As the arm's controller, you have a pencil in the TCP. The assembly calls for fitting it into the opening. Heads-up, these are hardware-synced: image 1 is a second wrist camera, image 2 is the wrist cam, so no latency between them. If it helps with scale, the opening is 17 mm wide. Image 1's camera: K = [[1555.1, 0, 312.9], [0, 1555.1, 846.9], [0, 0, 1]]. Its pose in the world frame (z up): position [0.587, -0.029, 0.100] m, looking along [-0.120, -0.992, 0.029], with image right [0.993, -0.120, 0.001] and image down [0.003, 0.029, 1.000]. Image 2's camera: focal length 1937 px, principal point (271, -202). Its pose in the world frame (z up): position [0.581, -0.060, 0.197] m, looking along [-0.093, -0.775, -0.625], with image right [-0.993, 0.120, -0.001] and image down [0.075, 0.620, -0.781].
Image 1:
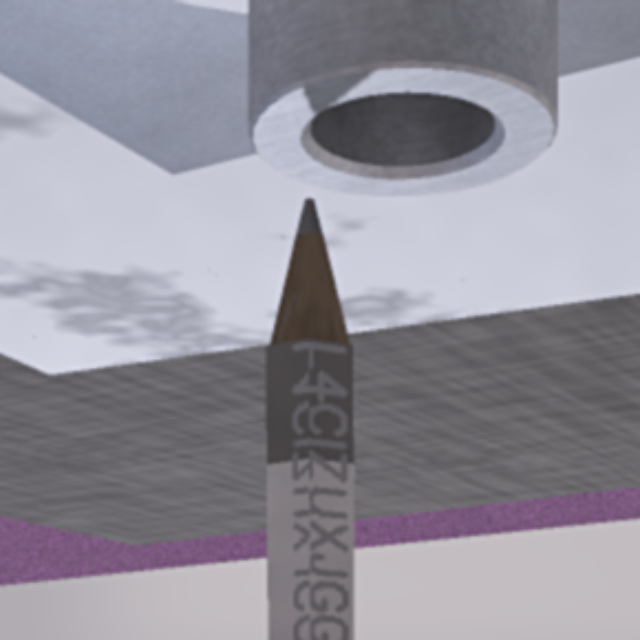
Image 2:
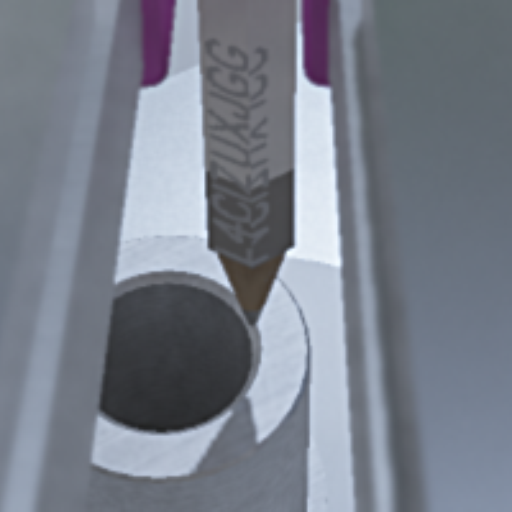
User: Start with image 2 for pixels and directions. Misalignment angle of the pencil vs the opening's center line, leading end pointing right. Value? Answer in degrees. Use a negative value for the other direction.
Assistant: 0
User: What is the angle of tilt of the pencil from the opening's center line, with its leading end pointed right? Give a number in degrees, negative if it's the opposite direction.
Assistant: 0
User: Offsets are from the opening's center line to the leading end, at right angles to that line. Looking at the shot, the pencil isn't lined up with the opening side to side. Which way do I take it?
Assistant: Left
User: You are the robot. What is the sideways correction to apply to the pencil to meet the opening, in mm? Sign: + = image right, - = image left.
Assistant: -8.5 mm
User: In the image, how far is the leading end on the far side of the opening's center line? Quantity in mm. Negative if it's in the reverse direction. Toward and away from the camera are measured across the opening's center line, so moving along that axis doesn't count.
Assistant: -1.7
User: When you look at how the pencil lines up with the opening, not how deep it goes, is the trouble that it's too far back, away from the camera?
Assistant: No
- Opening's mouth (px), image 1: (402, 138)
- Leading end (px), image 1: (309, 199)
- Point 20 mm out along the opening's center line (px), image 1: (402, 358)
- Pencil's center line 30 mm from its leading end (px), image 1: (311, 530)
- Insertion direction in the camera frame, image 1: [0.00, -1.00, -0.03]
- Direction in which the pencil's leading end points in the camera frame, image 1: [-0.01, -1.00, -0.03]
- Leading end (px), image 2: (252, 322)
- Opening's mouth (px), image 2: (164, 349)
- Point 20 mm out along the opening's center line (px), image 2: (157, 215)
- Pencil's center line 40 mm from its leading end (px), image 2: (247, 19)
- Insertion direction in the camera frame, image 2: [0.00, 0.78, 0.62]
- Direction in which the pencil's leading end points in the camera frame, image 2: [0.01, 0.78, 0.62]
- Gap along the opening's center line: 6.0 mm
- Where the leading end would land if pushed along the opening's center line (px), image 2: (253, 360)
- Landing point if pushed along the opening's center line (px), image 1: (309, 132)
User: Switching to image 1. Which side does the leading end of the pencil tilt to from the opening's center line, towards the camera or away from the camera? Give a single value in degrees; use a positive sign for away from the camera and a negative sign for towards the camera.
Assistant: 0
